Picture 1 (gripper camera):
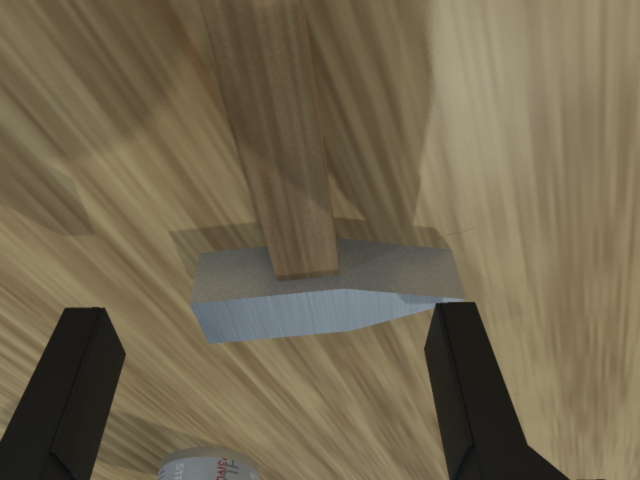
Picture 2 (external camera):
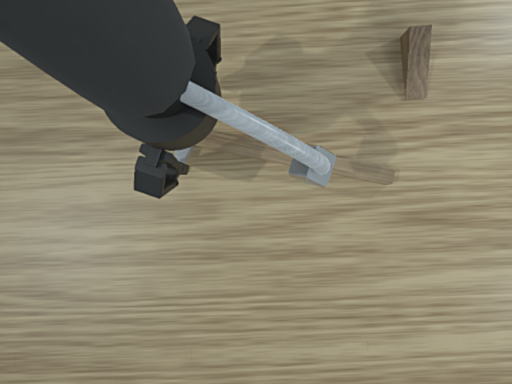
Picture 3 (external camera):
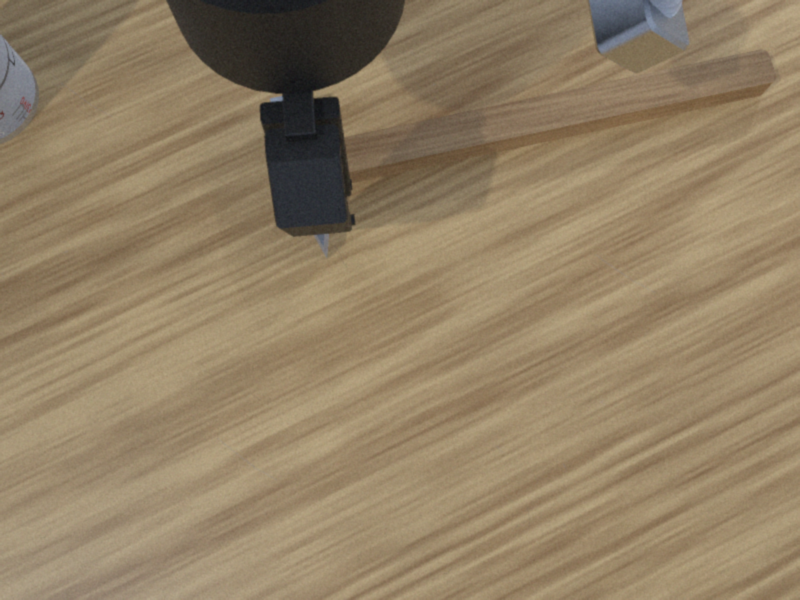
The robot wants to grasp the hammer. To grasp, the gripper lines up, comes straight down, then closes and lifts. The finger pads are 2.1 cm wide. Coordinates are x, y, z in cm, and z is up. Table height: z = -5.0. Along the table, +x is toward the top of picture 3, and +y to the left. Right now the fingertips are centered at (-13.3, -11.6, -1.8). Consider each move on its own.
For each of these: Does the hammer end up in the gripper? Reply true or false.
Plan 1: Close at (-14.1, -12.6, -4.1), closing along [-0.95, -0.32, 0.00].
true
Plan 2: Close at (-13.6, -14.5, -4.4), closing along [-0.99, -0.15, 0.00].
true
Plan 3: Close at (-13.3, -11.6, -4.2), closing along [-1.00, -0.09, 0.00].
false
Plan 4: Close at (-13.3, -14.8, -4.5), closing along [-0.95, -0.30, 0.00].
true
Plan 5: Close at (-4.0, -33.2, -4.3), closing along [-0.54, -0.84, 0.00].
false
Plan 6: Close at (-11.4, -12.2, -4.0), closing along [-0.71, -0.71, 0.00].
false
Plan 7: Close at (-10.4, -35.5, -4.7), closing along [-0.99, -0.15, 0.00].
false
